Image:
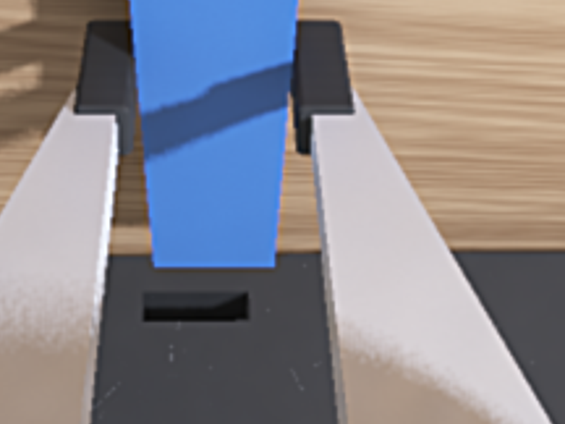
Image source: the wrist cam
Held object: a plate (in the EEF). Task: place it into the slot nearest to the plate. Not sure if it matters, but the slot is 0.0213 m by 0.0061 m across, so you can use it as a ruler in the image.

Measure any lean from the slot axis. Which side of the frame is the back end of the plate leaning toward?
Left
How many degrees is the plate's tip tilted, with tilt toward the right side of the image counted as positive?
2.1°
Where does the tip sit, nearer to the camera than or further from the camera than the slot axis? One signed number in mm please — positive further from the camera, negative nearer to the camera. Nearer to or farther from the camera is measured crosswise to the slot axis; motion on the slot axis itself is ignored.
-1.8
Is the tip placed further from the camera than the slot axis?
no
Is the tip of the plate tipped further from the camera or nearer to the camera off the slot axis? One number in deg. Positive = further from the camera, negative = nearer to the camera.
-3.3
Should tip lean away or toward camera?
away
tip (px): (214, 251)
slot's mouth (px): (196, 306)
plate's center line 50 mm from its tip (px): (214, 100)
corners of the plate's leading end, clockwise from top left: (155, 236), (273, 236), (274, 266), (154, 266)
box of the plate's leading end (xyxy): [154, 236, 274, 266]
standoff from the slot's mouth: 34.0 mm
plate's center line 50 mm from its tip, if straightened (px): (225, 118)
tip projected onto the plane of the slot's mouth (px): (208, 316)
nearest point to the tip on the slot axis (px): (200, 240)
